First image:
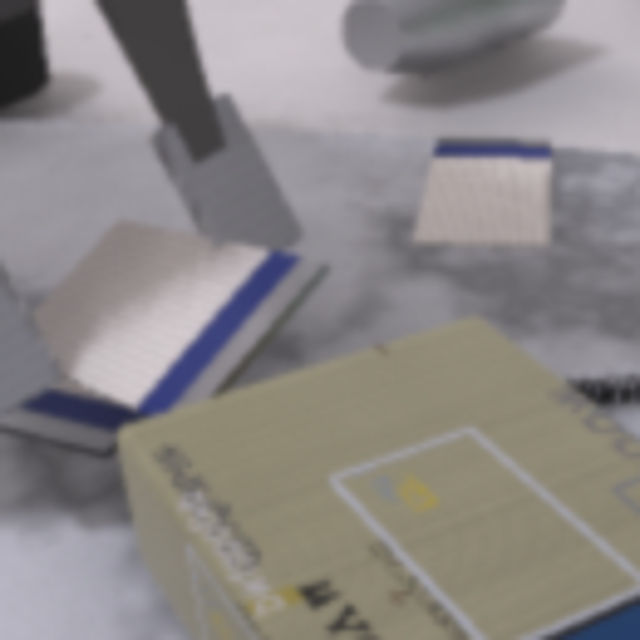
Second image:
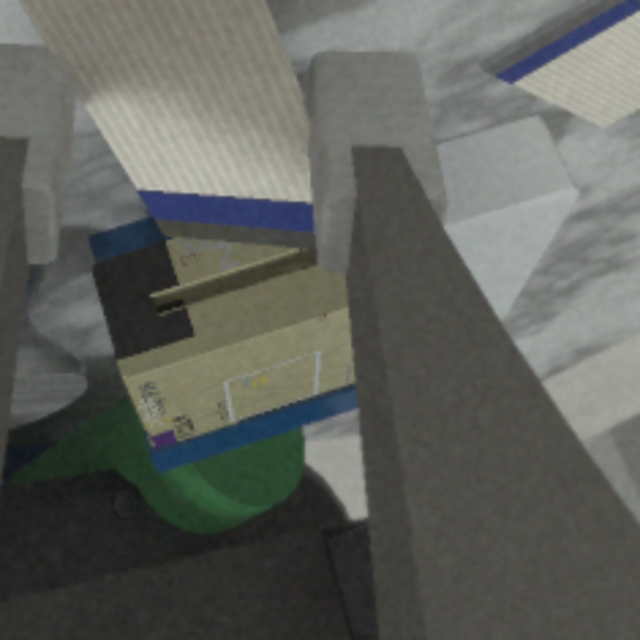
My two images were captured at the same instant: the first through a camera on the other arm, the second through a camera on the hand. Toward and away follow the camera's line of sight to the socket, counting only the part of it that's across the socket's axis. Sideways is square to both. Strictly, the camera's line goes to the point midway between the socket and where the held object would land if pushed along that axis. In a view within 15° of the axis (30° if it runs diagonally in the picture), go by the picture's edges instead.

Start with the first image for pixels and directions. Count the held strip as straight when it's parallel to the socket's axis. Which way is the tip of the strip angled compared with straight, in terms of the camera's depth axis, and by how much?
Toward the camera, 5°
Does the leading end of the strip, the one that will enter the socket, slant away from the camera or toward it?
toward
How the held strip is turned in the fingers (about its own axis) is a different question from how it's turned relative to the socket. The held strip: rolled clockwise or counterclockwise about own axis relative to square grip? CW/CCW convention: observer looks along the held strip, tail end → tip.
clockwise
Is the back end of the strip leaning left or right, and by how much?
Left, 14°
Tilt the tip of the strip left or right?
Left
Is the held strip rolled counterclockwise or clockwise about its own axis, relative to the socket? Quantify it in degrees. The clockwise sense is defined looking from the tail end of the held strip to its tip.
clockwise, 29°
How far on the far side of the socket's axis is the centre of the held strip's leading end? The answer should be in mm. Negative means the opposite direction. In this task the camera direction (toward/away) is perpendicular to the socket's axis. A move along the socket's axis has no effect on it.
-0.5
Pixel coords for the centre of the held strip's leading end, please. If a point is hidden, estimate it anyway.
[258, 347]
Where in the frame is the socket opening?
[314, 436]
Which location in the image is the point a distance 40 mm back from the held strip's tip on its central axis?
[88, 290]
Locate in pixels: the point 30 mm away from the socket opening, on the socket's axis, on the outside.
[190, 304]
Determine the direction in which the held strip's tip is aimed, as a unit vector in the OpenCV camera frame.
[0.66, 0.25, -0.71]
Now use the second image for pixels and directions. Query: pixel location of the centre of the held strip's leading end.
[261, 239]
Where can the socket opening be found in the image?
[248, 275]
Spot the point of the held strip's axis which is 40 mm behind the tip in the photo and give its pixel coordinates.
[146, 19]
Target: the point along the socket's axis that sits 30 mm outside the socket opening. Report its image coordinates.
[240, 177]
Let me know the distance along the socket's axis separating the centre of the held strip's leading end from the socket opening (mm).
14.9 mm
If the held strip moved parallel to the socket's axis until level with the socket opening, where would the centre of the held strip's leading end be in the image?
[263, 283]
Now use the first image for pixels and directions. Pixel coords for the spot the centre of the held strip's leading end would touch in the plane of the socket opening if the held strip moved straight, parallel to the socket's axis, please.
[327, 418]
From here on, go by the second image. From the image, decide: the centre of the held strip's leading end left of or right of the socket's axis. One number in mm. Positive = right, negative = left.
1.7
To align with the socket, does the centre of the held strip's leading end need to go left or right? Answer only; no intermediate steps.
left
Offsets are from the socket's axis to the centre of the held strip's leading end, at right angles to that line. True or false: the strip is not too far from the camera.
True
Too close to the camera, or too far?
Too close.
